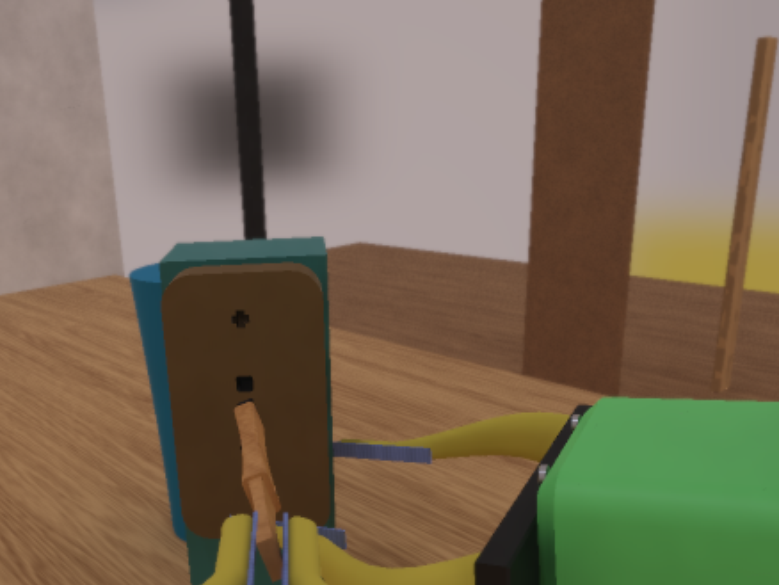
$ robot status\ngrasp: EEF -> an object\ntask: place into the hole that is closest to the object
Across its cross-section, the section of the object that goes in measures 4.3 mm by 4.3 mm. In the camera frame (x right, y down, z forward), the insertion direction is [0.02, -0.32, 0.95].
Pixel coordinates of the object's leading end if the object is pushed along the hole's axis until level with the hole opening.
(251,384)

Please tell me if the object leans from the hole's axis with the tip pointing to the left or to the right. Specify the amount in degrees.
Left, 6 degrees

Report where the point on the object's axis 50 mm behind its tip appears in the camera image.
(260,487)

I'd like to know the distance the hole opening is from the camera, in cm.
20.9 cm

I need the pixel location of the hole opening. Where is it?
(244,383)

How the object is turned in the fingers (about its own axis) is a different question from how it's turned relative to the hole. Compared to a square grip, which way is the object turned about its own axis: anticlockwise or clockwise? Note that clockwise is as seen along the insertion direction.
Anticlockwise

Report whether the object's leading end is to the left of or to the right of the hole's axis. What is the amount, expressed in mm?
Right, 2 mm

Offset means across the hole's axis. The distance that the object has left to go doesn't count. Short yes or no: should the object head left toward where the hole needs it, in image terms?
Yes

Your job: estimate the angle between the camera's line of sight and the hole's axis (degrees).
19 degrees

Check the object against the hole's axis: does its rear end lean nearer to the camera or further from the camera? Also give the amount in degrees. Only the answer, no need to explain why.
Nearer, 5 degrees

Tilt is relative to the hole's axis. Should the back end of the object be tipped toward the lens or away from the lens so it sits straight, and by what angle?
Away from the lens, 5°

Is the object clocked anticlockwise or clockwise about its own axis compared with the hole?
Anticlockwise

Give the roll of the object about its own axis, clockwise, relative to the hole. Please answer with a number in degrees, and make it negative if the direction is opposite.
-18

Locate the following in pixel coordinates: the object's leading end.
(247,408)

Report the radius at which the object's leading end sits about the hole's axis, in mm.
2 mm
